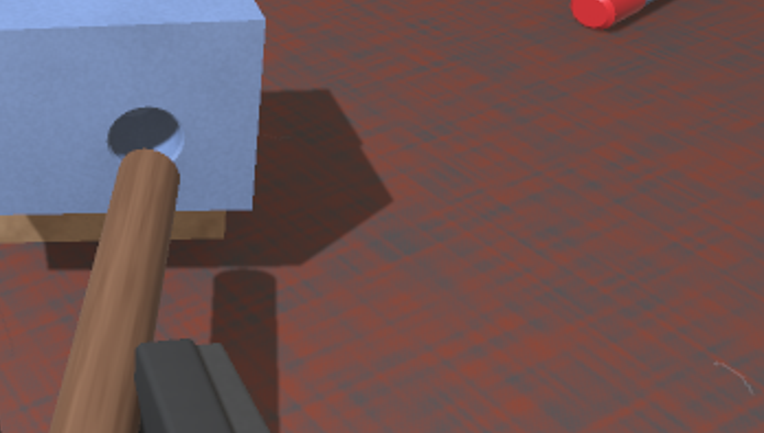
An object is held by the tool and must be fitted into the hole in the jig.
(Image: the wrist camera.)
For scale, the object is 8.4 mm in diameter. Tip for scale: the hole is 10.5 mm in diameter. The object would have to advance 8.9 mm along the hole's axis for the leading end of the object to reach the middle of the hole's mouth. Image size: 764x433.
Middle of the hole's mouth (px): (145, 139)
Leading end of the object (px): (149, 175)
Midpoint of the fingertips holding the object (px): (61, 409)
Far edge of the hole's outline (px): (154, 167)
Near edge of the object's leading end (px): (142, 148)
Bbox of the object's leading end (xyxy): [118, 148, 179, 201]
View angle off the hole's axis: 36.2°
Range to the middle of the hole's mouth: 16.4 cm
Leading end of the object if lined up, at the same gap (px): (157, 176)
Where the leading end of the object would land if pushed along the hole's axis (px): (138, 138)
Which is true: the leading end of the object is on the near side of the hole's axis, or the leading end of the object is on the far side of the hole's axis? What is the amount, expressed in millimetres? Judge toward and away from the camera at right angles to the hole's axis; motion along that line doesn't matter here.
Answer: Near side, 1 mm
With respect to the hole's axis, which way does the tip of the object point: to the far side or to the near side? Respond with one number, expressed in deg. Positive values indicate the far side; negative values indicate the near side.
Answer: 8.0
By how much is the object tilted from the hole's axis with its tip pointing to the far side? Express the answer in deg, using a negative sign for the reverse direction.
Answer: 8.0
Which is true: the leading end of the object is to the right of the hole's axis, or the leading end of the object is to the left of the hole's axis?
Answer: Left
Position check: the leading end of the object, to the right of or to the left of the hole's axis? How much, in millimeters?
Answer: Left, 1 mm
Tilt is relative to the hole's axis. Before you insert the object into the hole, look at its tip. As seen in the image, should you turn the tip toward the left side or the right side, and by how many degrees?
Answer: The left side, 15.2 degrees
